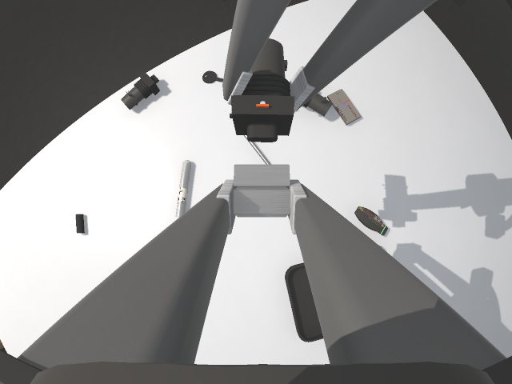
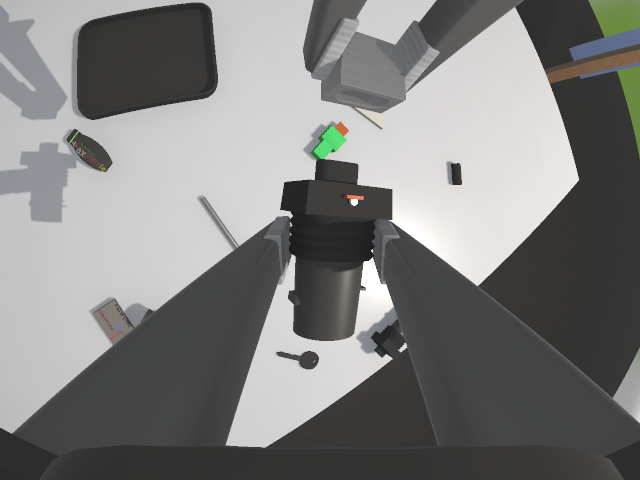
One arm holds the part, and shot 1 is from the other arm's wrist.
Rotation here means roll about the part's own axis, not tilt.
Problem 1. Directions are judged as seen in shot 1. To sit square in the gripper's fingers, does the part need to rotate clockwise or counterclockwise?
clockwise
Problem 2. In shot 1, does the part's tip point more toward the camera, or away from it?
toward
